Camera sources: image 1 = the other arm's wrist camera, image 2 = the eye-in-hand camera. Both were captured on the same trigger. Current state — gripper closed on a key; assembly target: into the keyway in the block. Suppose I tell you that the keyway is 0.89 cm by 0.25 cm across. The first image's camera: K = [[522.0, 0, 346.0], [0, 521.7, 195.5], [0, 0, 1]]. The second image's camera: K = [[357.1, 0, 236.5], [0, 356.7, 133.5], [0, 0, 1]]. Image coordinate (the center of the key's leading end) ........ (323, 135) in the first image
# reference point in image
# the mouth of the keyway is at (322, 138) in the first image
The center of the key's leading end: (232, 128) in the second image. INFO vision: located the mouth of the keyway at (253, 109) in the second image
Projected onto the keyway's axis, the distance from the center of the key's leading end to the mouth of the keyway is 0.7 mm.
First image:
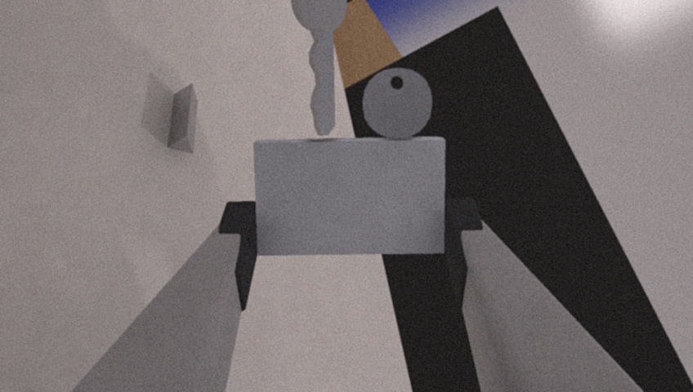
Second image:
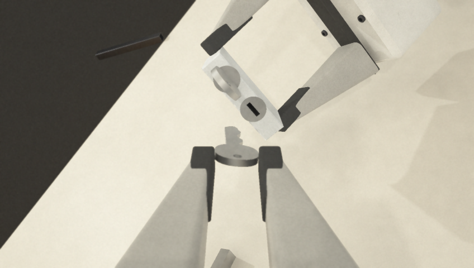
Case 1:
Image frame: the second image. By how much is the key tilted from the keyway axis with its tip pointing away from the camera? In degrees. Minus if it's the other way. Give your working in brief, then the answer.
If it were straight, the key would be seen about 19° from end-on
It's seen about 17° from end-on
Its tail end leans 19 - 17 = 2° toward the camera, so its tip points away from the camera
Answer: +2
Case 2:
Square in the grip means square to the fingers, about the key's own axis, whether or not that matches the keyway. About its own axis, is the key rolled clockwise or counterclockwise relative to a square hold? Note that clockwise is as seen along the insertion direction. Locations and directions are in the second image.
clockwise
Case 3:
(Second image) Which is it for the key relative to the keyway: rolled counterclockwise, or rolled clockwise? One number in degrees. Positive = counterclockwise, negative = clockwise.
+43
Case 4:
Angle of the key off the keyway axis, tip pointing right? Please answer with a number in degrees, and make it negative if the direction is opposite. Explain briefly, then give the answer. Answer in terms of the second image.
Tip at (232, 128)
50 mm back along its center line: (237, 161)
If it were straight, that would be at (230, 166)
The difference has a component of 7.2 px right
At about 2.35 px/mm, that's 7.2 / 2.35 = 3.1 mm
Its tail end leans asin(3.1 / 50) = 4° that way, so its tip points left
Answer: -4
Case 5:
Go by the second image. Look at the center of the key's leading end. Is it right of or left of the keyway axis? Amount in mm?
left, 12.3 mm
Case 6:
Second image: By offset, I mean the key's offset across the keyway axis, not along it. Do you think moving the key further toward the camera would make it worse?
No
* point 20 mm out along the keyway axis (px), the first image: (320, 69)
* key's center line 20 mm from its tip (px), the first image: (321, 72)
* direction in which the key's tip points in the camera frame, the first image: [0.02, 0.98, 0.21]
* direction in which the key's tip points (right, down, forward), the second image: [-0.06, -0.30, 0.95]
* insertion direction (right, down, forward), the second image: [0.00, -0.35, 0.94]
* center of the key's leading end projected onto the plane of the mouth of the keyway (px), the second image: (232, 127)
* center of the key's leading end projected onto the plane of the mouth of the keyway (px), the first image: (323, 137)
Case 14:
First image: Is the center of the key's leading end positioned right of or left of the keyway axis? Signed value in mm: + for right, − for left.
+0.3
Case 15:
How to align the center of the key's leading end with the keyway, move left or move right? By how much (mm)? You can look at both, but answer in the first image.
left, 0.3 mm
